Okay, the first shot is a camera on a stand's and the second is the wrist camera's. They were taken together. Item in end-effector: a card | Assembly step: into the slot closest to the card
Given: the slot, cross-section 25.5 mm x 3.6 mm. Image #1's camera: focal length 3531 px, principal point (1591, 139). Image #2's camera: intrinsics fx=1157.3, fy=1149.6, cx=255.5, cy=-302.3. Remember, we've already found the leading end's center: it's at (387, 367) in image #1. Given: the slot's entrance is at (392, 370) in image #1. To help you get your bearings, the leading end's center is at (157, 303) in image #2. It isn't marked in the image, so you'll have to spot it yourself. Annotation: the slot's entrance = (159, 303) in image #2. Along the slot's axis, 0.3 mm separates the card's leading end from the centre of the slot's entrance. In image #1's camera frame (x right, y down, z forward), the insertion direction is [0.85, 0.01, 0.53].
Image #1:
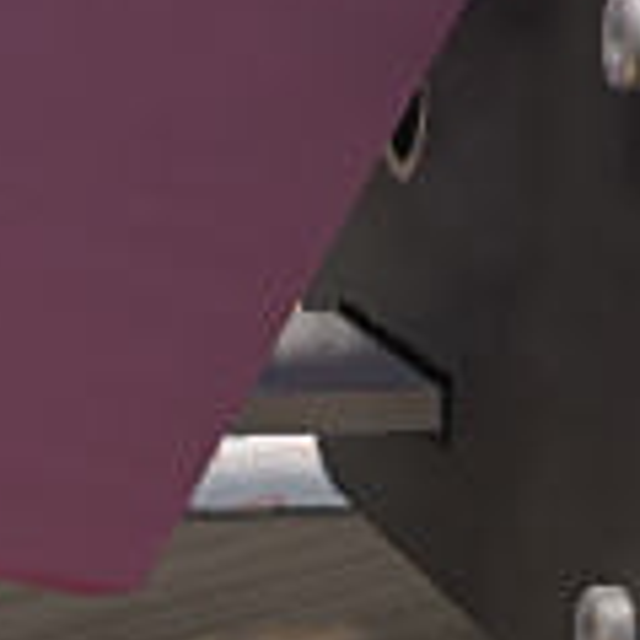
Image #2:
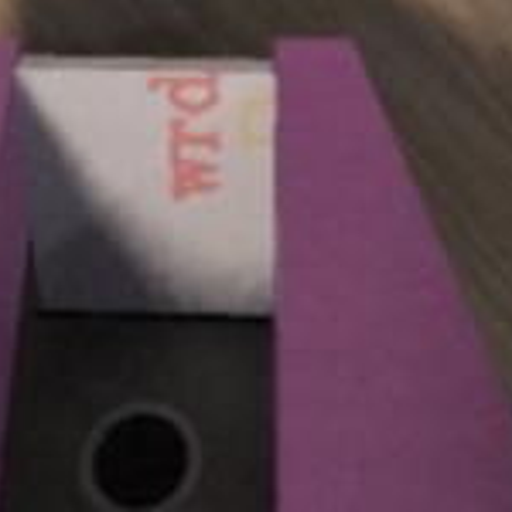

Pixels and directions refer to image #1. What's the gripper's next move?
It's lined up and straight, so slide it straight in.
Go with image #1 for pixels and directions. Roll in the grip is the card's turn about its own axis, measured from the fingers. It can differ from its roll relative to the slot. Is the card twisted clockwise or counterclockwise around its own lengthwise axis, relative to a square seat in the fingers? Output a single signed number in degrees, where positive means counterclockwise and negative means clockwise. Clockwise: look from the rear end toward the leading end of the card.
-2
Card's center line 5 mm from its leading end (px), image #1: (293, 370)
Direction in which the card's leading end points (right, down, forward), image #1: [0.84, 0.00, 0.54]
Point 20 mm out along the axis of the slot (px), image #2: (153, 161)
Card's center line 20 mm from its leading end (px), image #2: (150, 160)
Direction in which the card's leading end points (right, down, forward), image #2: [0.00, 0.91, 0.41]
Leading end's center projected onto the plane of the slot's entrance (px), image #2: (157, 305)
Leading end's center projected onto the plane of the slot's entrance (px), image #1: (392, 367)
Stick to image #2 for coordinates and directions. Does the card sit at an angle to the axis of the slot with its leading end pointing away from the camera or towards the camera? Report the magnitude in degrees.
0°
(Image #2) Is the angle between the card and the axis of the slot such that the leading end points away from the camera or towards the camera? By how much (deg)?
0°
